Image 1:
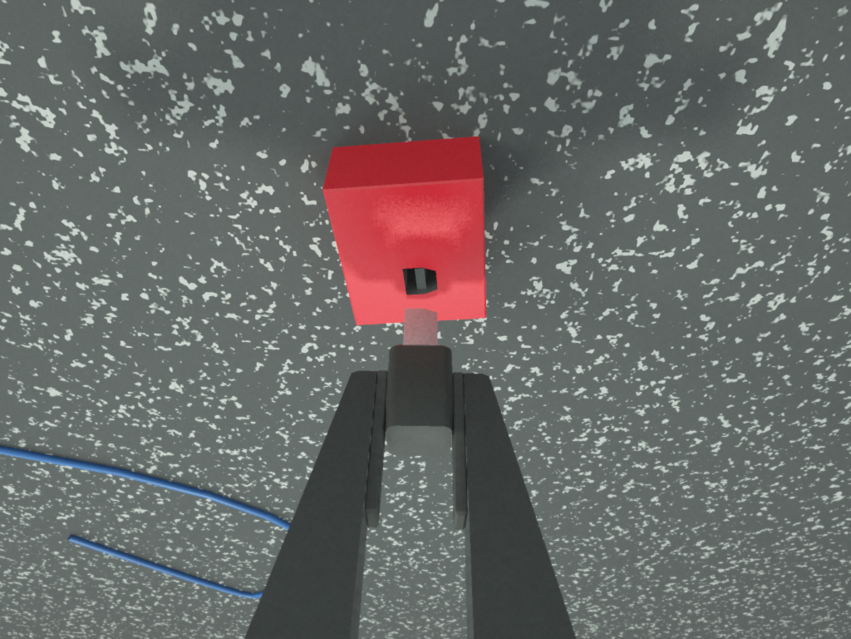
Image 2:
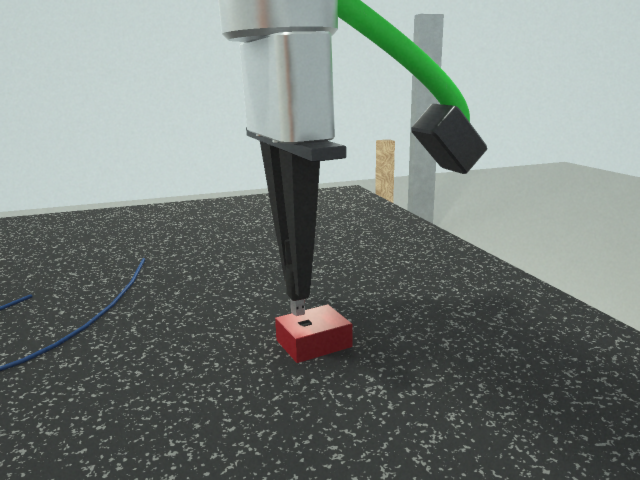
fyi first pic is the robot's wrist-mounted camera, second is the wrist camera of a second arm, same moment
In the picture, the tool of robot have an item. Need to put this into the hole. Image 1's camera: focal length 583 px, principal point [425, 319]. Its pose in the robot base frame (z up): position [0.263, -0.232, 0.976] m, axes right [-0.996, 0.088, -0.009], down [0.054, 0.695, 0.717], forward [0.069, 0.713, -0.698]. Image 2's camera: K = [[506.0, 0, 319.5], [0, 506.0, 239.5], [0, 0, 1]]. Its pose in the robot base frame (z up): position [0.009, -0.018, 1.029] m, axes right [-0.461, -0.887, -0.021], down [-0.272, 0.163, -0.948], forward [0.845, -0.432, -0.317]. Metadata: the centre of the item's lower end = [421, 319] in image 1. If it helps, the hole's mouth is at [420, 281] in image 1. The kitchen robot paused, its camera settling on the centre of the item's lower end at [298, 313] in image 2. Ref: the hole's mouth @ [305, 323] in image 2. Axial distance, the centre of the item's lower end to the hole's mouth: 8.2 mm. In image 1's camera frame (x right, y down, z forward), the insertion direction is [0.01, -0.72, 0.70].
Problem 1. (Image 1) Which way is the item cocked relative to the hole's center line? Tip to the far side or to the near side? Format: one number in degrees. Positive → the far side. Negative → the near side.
-1

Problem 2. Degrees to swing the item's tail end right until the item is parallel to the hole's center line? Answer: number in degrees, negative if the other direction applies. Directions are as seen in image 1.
0

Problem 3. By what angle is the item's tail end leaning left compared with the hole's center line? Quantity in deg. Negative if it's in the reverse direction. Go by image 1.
0

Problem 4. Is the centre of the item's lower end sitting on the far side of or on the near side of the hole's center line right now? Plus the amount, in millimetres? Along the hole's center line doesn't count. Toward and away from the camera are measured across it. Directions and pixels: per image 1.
4 mm to the far side

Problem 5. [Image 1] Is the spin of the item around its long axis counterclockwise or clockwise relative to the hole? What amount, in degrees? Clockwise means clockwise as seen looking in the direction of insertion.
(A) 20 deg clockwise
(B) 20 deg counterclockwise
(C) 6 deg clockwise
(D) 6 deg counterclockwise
C

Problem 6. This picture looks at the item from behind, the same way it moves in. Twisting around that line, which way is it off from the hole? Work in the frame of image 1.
Clockwise.

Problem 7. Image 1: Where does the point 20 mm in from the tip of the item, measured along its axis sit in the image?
[419, 391]

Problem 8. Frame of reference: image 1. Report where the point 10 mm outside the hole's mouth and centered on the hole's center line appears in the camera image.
[419, 311]

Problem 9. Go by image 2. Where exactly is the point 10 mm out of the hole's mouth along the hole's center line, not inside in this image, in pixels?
[305, 309]

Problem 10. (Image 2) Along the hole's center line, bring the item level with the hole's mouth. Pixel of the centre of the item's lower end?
[299, 324]

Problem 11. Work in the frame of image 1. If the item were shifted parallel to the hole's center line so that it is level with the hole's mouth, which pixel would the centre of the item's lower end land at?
[421, 294]
